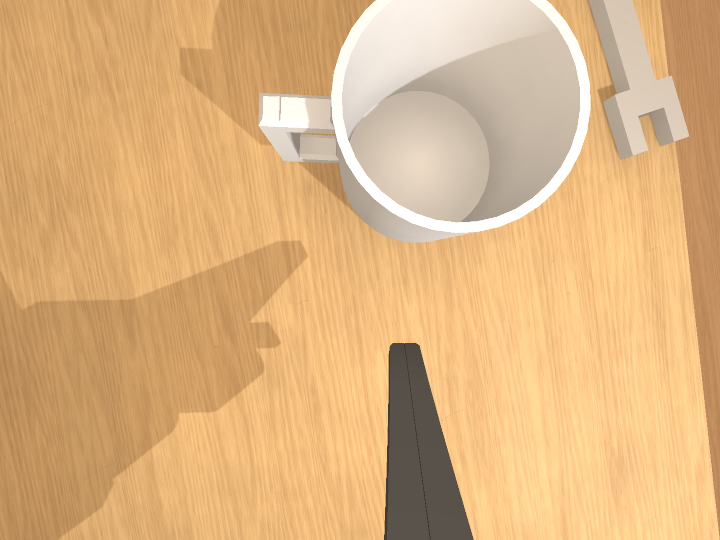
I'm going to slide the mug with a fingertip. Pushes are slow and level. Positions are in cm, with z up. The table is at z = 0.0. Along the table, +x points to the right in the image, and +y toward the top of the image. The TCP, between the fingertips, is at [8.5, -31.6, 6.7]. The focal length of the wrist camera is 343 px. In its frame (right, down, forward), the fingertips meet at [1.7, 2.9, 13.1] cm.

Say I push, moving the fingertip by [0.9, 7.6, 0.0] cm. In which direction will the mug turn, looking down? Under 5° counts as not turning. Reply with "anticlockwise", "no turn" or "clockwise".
no turn
